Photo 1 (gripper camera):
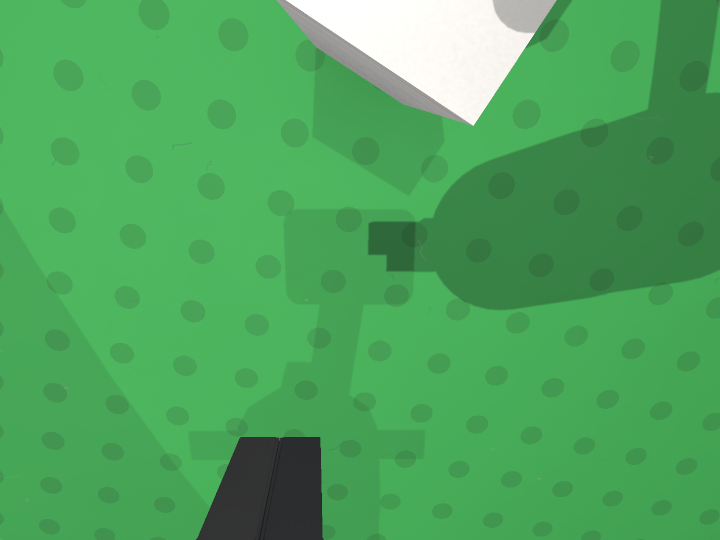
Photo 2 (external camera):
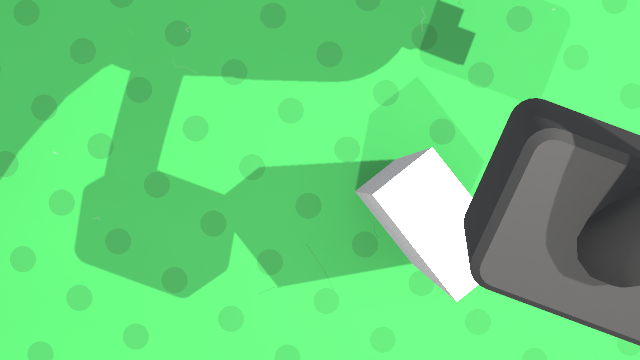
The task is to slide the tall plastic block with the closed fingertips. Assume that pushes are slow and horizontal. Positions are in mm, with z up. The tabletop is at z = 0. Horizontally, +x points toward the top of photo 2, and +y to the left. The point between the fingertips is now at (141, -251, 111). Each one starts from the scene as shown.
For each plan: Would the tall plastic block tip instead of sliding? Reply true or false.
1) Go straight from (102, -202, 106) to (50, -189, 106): true
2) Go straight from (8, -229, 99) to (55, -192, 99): true
